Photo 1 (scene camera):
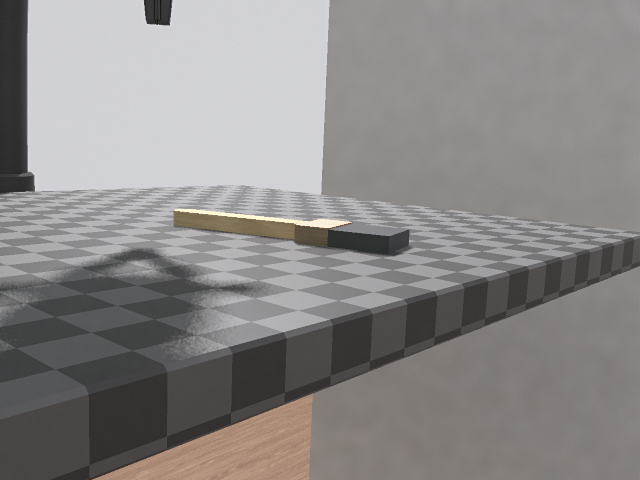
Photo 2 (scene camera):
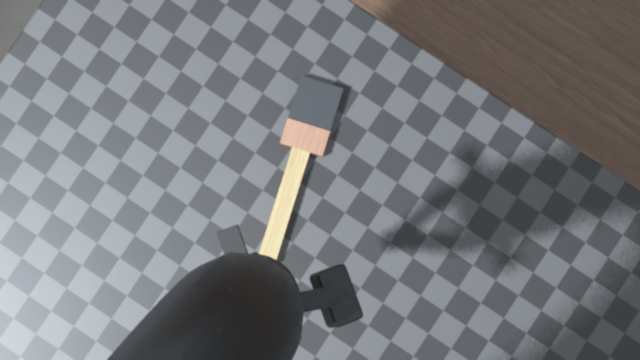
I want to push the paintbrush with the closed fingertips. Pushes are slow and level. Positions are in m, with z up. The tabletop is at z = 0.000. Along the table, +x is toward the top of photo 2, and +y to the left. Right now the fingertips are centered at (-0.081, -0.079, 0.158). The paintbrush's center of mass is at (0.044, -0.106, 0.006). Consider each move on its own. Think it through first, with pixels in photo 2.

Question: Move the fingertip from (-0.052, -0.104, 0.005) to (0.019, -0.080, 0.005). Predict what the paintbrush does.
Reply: Center of mass: (299, 154)
Path: (297, 250) to (273, 179)
Looking along the push, its line passes 0.033 m left of the center of mass.
Pushing on the left turns it clockwise.
Answer: It slides, and turns clockwise by about 25° (seen from above).

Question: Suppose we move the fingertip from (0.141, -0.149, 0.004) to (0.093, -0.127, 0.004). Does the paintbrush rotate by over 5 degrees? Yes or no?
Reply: Center of mass: (299, 154)
Path: (342, 59) to (320, 106)
Looking along the push, its line passes 0.002 m right of the center of mass.
That leaves almost no lever to turn it.
Answer: No

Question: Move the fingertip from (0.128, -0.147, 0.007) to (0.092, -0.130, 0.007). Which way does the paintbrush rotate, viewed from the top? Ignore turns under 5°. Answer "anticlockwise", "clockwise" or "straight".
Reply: Center of mass: (299, 154)
Path: (340, 71) to (323, 107)
Looking along the push, its line passes 0.001 m left of the center of mass.
That leaves almost no lever to turn it.
Answer: straight
